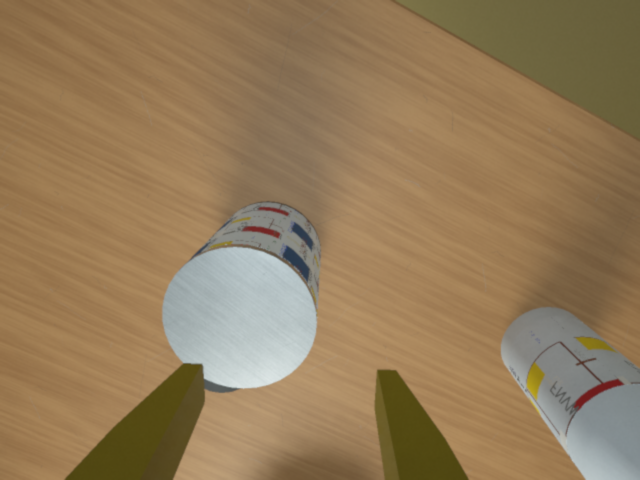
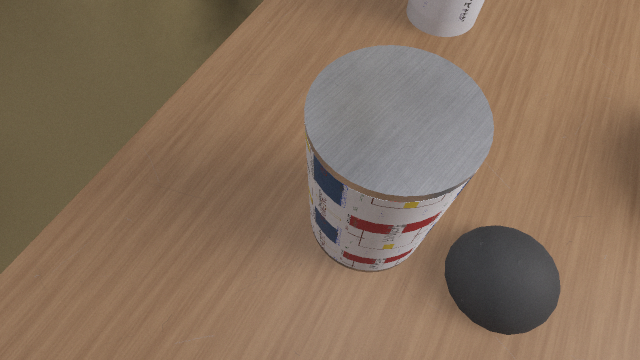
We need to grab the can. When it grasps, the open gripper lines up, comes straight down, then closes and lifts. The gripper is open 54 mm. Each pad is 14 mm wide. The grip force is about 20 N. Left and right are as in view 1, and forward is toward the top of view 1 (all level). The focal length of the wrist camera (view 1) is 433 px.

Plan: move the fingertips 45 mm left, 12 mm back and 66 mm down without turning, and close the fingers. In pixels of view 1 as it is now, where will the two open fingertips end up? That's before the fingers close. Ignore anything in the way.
(149, 320) and (264, 324)

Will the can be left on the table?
Yes
